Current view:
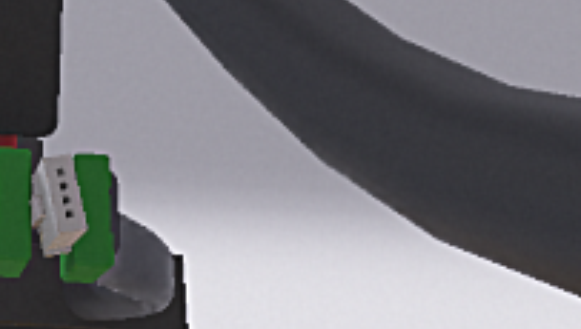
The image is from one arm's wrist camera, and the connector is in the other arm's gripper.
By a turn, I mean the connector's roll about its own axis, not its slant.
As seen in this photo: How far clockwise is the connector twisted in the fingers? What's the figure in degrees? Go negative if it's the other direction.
-12.6

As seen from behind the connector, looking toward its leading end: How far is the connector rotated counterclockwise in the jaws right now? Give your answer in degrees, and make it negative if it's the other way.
-12.6
